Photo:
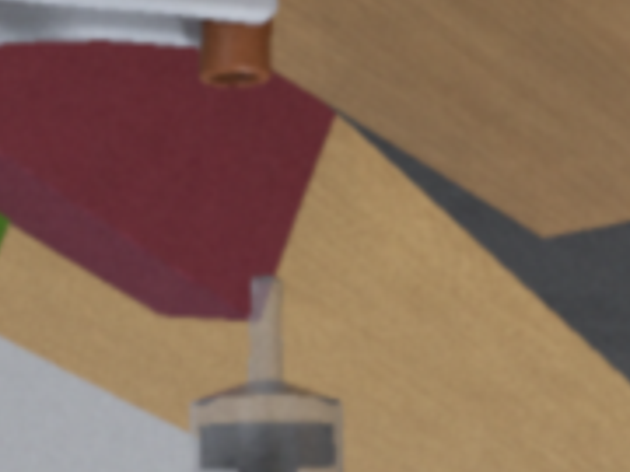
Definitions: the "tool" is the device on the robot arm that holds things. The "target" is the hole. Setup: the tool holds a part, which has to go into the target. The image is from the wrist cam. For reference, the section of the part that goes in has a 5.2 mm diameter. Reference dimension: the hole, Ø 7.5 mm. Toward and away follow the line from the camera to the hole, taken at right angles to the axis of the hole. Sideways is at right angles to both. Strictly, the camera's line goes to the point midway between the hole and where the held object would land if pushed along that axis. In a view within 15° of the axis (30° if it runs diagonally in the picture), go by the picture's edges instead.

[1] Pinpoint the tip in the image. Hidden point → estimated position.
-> (267, 279)
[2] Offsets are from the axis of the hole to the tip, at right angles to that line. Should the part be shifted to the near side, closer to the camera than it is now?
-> Yes
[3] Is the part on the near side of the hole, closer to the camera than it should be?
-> No
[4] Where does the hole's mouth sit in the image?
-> (235, 78)
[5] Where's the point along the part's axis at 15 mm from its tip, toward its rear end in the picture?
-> (266, 382)
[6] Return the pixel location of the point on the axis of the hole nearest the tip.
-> (234, 275)
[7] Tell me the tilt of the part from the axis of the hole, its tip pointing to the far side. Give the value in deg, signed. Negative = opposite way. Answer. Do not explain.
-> 6
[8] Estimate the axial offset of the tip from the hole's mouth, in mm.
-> 28
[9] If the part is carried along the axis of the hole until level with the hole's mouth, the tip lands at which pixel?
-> (267, 93)
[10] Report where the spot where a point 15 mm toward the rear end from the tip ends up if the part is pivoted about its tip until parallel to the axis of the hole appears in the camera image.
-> (270, 383)
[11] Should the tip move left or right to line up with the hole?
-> left
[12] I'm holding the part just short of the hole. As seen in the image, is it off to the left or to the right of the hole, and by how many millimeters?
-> To the right, 5 mm
